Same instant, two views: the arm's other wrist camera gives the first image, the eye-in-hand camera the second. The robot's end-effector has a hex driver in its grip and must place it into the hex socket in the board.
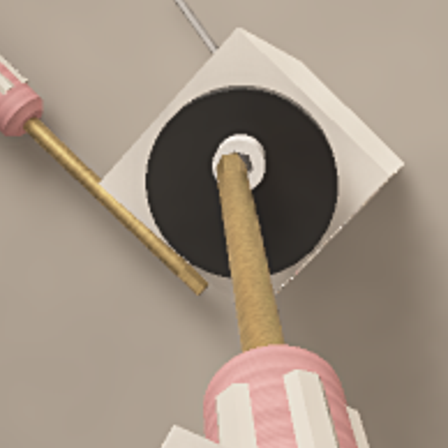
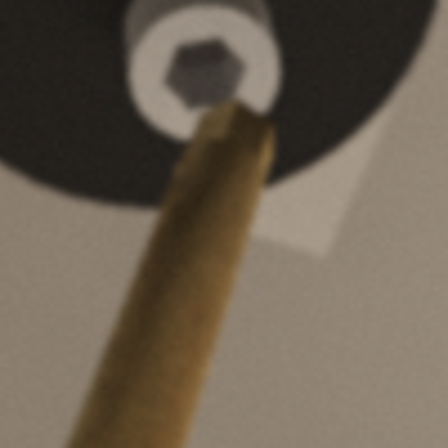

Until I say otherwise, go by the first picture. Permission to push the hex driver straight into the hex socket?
No. Tilt the hex driver's rear end 7° left and 12° up in the image, pivoting on its tip. Twist it 17° clockwise, as seen from its rear end. Shift the hex driver 1.1 mm right and 1.5 mm down in the image. Then slide it straight in.
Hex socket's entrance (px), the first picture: [238, 166]
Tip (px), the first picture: [230, 165]
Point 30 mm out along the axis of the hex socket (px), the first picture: [228, 192]
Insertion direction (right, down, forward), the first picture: [0.00, -0.31, 0.95]
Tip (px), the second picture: [235, 135]
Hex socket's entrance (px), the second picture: [204, 74]
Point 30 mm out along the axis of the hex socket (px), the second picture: [238, 262]
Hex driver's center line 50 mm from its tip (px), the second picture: [138, 410]
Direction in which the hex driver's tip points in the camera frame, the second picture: [0.23, -0.34, 0.91]
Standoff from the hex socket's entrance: 8.8 mm
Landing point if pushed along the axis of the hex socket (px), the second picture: [225, 85]
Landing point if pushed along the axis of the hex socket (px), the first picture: [233, 159]
